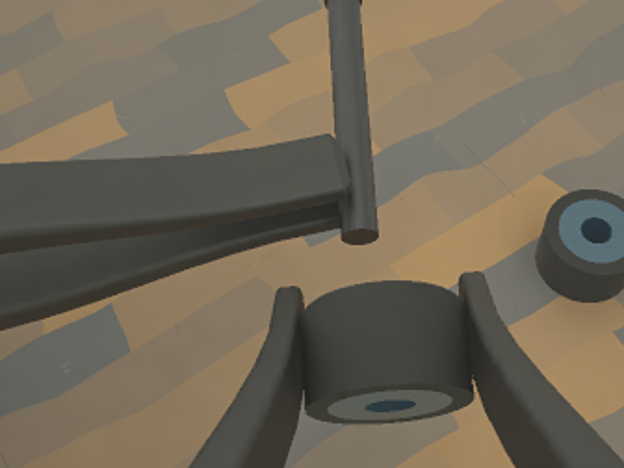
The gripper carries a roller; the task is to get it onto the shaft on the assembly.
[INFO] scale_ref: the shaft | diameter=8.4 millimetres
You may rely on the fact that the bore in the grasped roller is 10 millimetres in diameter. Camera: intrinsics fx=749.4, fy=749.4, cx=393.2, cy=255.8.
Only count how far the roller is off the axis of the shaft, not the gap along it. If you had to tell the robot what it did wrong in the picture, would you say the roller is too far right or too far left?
I'd say it's too far right.

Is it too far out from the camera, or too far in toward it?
Too far in toward the camera, 4.7 mm.
